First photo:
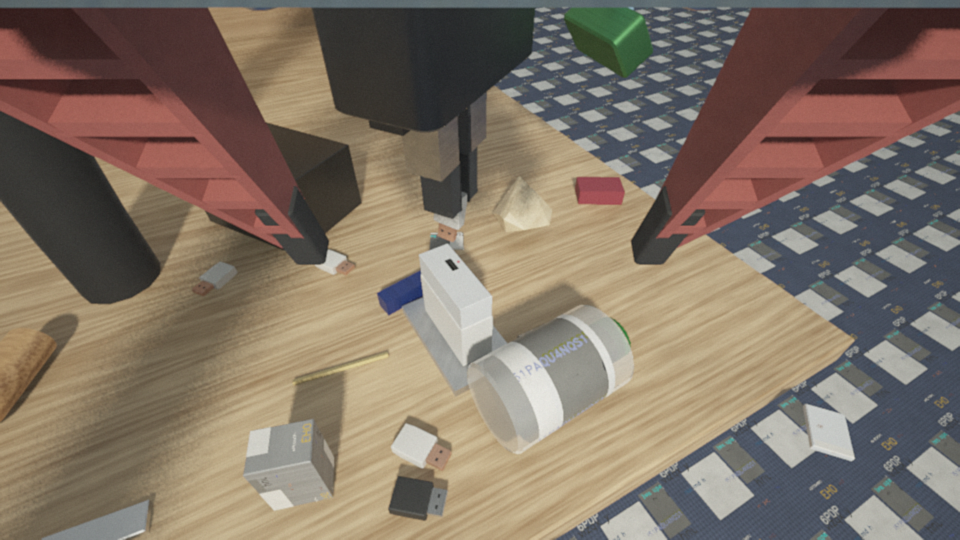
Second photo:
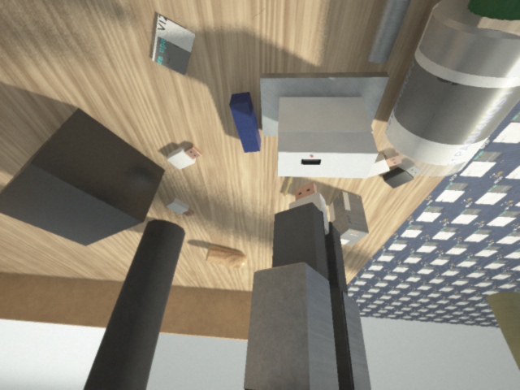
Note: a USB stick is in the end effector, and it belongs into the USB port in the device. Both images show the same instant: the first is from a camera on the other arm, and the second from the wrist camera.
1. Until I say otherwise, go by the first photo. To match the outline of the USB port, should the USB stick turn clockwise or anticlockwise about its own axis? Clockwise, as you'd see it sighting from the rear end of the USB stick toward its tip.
clockwise
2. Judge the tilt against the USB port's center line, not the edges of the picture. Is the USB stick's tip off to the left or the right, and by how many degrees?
The left, 9°
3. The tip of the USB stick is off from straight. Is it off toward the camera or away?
toward
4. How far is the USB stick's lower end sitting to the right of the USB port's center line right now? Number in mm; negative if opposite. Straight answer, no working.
-2
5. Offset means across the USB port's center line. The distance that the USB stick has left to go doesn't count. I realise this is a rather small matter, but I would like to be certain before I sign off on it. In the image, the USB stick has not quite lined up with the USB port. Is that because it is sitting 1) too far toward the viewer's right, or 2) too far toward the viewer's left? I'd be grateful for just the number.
2
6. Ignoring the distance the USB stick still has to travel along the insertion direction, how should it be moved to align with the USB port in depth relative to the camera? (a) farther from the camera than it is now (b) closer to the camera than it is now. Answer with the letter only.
b
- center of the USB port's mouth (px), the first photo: [451, 264]
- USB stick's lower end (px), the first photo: [446, 237]
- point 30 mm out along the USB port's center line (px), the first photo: [449, 230]
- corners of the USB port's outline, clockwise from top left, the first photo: [444, 260], [450, 258], [459, 268], [452, 271]
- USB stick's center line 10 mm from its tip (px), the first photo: [448, 225]
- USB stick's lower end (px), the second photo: [305, 187]
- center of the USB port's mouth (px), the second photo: [310, 162]
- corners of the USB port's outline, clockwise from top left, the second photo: [301, 159], [321, 159], [320, 165], [300, 164]
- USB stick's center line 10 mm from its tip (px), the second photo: [306, 199]
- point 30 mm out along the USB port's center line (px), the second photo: [313, 199]
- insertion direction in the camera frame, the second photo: [0.07, -0.80, 0.60]
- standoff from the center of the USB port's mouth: 21 mm
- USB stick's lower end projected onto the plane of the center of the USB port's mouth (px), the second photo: [304, 162]
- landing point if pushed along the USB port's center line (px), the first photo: [448, 261]
